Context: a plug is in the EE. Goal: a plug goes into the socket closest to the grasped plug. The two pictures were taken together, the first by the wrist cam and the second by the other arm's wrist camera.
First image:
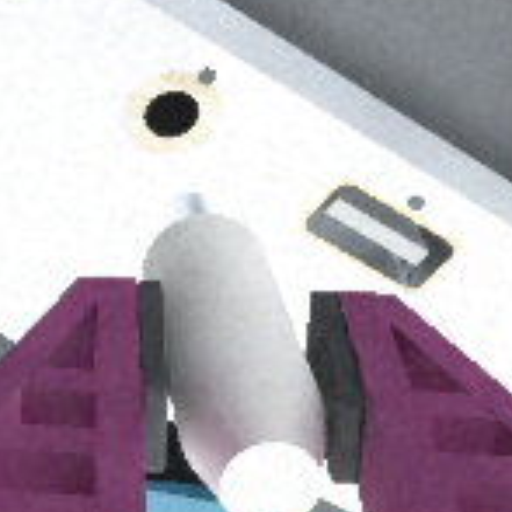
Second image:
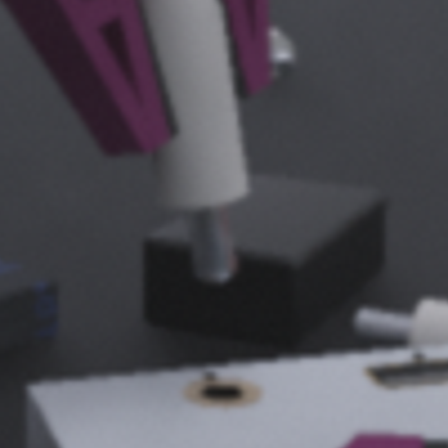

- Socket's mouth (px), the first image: (171, 114)
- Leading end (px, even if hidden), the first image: (187, 212)
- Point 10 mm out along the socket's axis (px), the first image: (190, 169)
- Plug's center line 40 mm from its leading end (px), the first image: (264, 465)
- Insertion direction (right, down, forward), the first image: [-0.07, -0.49, 0.87]
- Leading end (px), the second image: (216, 276)
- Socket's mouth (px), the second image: (222, 393)
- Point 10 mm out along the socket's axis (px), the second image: (224, 323)
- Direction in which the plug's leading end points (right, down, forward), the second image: [0.14, 0.97, 0.18]
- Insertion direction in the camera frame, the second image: [-0.03, 0.97, 0.23]
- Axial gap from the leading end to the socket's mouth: 17.0 mm
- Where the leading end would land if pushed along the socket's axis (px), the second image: (213, 396)
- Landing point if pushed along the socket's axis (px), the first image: (155, 113)

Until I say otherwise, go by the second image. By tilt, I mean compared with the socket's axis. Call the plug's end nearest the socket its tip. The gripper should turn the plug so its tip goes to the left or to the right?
So the tip goes to the left.

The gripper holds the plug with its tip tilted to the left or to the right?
The tip is tilted to the right.

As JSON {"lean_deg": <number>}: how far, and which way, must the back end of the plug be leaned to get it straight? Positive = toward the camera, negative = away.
{"lean_deg": 2.9}

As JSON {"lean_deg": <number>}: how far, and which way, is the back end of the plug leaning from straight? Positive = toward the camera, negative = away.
{"lean_deg": -2.9}

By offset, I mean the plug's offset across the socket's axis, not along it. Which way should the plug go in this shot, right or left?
It should go right.

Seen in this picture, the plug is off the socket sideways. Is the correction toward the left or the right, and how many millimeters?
Toward the right, 1.2 mm
